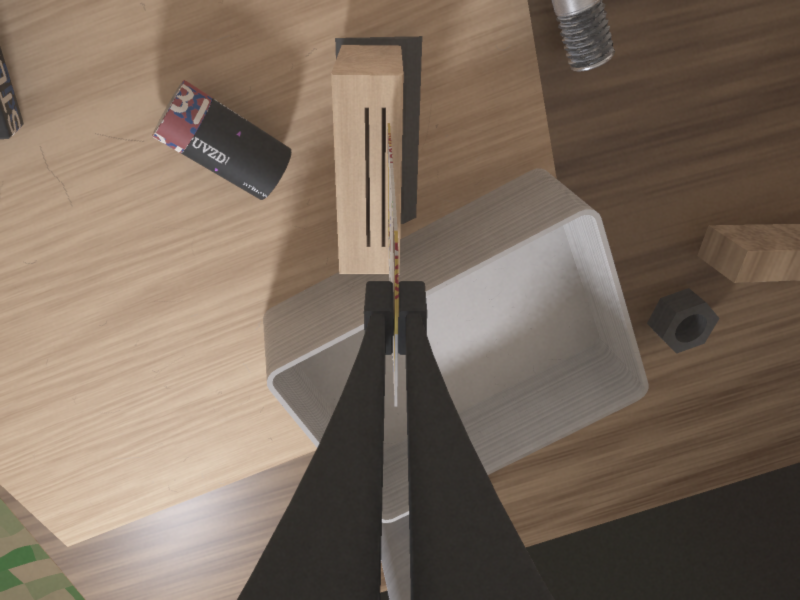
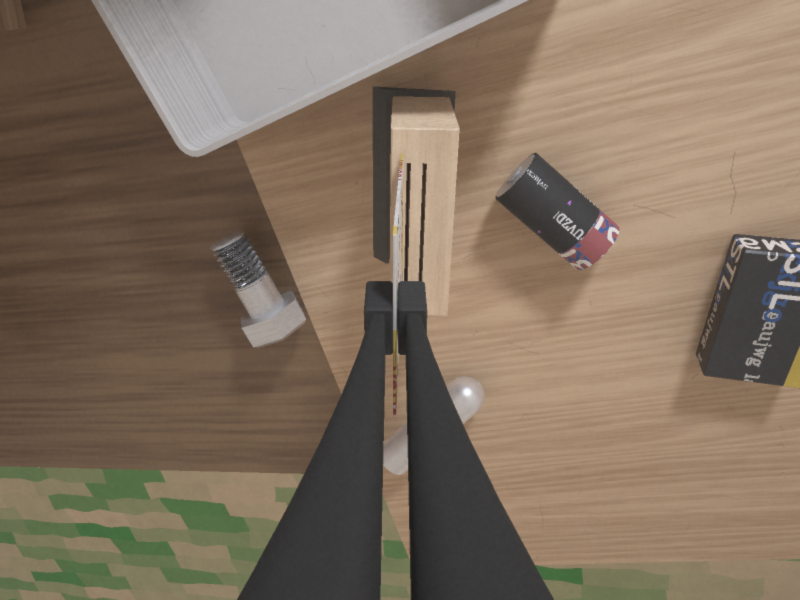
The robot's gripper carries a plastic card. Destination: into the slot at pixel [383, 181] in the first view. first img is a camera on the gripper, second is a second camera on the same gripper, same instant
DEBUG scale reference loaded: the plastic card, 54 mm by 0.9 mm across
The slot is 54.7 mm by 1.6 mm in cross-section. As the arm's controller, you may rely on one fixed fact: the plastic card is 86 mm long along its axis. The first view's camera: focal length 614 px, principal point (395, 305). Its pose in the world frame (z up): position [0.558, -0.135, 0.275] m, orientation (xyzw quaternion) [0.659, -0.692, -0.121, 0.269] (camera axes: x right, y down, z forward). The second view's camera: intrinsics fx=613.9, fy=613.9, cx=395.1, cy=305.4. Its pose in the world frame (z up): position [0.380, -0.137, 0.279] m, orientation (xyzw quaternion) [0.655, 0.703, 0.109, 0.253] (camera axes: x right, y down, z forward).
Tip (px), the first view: (389, 193)
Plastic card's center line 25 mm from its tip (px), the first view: (390, 224)
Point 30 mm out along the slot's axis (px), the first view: (382, 213)
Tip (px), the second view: (401, 223)
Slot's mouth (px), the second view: (407, 231)
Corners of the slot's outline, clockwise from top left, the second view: (406, 164), (410, 165), (407, 290), (403, 290)
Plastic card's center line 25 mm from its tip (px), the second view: (400, 246)
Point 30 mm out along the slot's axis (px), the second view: (407, 265)
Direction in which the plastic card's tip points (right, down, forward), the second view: [0.03, -0.45, 0.89]
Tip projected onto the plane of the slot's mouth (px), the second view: (401, 221)
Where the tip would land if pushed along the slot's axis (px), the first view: (389, 191)

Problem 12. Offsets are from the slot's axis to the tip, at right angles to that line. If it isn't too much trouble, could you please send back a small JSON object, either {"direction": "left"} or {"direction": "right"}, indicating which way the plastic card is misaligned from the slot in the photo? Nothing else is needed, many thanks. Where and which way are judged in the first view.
{"direction": "right"}

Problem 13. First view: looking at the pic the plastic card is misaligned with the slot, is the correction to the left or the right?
to the left

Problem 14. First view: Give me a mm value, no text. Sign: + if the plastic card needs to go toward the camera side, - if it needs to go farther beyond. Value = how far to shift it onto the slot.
4

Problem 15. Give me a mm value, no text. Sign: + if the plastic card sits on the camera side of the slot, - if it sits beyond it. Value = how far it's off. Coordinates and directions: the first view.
-4

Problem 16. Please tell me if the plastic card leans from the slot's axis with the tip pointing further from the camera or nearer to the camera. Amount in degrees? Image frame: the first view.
3 deg nearer

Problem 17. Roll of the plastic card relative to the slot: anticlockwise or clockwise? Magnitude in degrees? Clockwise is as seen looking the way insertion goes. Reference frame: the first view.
1 deg anticlockwise

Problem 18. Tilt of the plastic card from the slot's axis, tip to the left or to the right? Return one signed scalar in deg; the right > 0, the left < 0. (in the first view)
-1

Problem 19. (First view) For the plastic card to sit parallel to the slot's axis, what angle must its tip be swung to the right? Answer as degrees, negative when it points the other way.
1

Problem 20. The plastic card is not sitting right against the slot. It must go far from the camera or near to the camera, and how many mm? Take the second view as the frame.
Far from the camera, by 4 mm.
